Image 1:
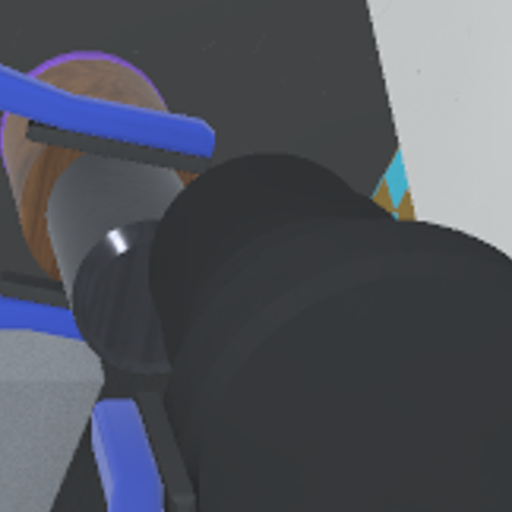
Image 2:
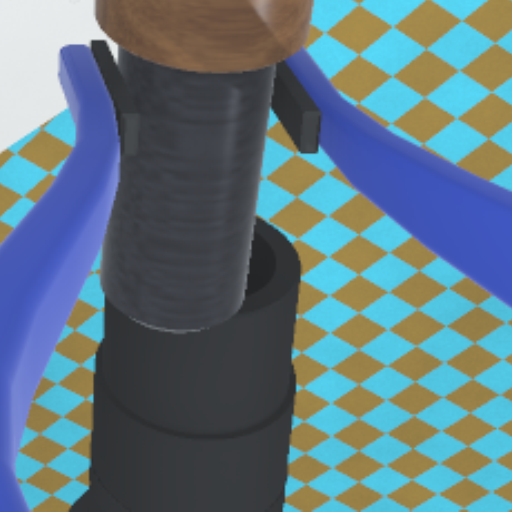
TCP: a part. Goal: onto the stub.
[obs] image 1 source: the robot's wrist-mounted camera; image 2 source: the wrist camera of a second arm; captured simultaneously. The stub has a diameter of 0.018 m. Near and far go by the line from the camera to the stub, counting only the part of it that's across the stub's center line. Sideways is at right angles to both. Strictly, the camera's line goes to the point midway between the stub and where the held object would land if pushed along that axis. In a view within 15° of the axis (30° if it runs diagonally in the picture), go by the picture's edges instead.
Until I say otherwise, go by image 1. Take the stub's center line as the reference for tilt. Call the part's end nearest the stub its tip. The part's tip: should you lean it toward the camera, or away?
toward
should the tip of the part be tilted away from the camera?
no
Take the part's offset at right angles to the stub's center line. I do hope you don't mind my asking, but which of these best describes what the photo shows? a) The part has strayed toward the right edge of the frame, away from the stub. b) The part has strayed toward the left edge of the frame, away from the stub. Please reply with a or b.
a
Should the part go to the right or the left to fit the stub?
It should go to the left.
